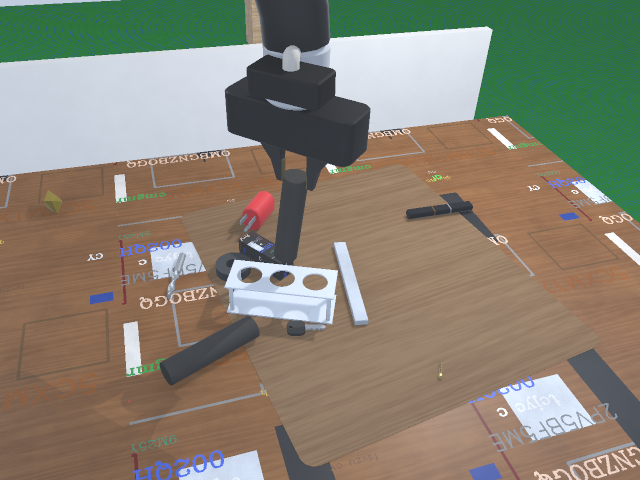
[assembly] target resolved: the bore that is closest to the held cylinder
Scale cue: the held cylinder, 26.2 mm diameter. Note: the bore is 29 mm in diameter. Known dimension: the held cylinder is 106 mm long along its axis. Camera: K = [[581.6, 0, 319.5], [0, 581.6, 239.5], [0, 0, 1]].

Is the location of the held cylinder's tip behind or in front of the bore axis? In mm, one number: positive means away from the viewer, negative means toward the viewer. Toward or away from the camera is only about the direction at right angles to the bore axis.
6.0

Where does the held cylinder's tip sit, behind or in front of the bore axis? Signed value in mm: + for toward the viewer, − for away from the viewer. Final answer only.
-6.0
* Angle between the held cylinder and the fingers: 7 degrees
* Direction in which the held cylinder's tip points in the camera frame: [-0.14, 0.76, 0.64]

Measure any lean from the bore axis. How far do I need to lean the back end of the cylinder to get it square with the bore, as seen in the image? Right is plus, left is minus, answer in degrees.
-6°

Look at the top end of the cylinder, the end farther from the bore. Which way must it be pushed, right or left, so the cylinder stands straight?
Left
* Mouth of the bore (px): (282, 278)
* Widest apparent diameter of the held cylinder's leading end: 23 px
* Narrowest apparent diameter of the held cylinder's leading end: 15 px
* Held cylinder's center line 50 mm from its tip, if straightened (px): (285, 218)
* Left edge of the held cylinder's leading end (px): (273, 253)
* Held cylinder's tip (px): (285, 254)
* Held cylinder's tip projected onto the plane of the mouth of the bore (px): (285, 274)
